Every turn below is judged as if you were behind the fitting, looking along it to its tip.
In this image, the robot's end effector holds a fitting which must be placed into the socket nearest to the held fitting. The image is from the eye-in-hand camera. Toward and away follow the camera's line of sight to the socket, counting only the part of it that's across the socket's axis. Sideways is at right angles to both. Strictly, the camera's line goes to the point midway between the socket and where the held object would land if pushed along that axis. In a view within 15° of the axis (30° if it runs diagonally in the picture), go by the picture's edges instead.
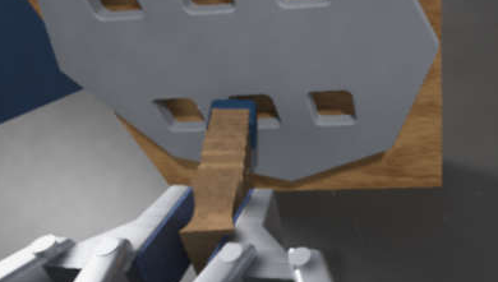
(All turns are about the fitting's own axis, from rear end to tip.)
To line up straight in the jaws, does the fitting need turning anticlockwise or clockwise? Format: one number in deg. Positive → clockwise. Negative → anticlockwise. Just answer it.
-15
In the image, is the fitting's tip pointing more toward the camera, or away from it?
away
